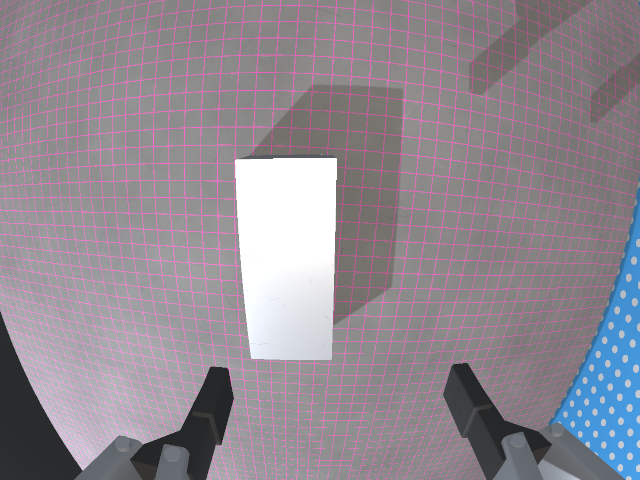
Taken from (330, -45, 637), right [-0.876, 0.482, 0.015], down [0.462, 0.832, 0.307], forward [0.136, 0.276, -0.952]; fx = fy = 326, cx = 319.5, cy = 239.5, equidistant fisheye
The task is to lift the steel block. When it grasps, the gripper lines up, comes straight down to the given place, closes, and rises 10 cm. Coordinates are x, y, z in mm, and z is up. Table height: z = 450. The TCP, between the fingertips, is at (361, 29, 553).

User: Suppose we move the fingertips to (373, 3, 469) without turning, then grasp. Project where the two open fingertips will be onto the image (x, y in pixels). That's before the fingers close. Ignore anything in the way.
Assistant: (222, 252) and (359, 254)

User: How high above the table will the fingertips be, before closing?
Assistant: 19 mm

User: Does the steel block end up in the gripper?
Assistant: Yes.
